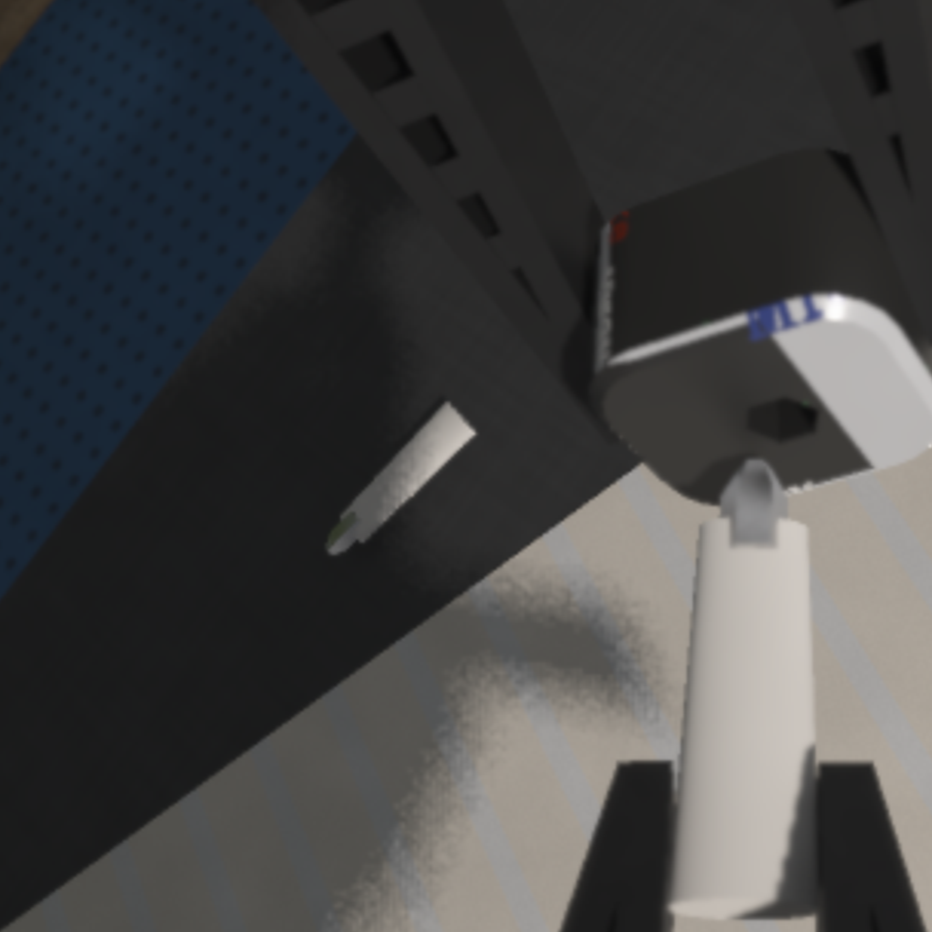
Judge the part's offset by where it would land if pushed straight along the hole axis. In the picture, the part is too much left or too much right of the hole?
Too much left
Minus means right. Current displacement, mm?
2.3 mm
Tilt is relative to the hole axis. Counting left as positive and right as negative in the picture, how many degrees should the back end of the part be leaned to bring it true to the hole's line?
-2°
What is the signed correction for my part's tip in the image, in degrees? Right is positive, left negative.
-2°
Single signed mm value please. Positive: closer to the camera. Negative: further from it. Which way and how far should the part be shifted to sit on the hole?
4.3
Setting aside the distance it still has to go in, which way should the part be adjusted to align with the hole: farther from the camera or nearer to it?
Nearer
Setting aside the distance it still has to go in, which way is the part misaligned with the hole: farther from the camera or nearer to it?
Farther
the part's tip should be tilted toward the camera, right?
yes
